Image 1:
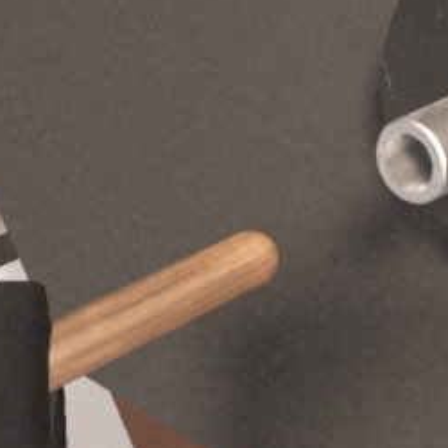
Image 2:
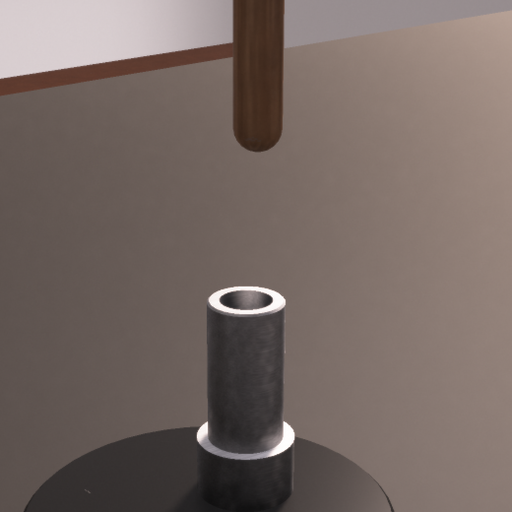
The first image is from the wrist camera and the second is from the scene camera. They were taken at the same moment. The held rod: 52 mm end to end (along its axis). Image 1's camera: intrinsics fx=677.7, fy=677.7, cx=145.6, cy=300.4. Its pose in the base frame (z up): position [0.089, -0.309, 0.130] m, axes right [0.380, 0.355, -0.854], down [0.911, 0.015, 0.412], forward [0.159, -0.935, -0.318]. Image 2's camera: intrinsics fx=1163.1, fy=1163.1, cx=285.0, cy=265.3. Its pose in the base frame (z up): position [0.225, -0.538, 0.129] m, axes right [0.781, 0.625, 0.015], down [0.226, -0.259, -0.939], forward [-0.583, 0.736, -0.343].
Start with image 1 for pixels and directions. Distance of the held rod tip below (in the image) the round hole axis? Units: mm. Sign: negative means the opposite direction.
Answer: 3

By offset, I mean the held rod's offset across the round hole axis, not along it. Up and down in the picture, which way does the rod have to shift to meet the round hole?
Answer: Up

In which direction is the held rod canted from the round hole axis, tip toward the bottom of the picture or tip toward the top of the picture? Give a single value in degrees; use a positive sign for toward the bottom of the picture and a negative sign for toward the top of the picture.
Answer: 0

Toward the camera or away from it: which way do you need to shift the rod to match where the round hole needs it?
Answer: Toward

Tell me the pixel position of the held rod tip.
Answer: (272, 248)

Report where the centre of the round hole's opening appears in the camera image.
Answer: (407, 163)

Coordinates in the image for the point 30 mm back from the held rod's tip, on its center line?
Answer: (89, 337)

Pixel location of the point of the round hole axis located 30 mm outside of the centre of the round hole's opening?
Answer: (253, 236)

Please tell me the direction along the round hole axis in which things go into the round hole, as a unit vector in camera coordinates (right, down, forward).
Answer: [0.85, -0.41, 0.32]

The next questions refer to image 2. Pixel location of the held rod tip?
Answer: (257, 150)

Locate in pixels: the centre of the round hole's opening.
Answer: (246, 299)

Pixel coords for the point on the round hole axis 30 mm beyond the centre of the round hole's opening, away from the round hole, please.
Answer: (246, 132)

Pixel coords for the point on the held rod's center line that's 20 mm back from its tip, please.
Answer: (258, 29)

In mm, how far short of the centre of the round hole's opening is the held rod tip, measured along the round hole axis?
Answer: 27 mm

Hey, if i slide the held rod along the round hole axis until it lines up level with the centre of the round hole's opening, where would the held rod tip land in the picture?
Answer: (256, 304)

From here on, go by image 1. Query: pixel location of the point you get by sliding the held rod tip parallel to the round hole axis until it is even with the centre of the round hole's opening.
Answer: (411, 180)
